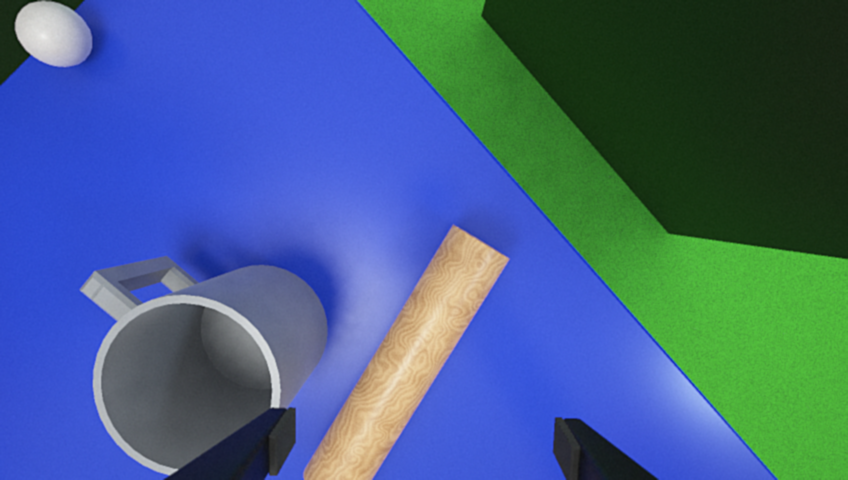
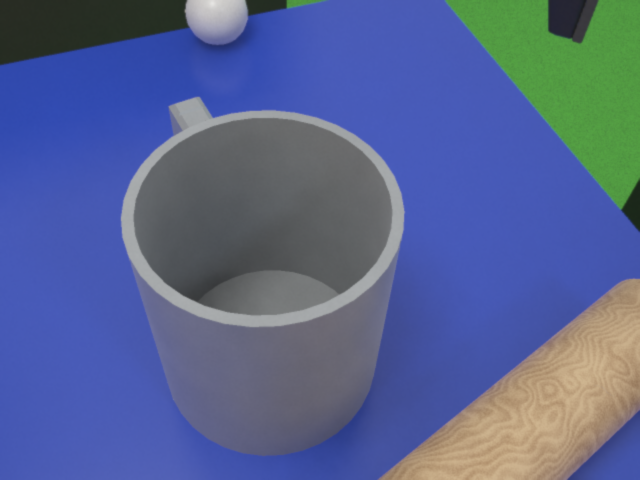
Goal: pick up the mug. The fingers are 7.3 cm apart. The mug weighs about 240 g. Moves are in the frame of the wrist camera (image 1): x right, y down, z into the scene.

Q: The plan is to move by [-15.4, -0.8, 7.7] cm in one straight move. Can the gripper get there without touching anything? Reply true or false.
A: true
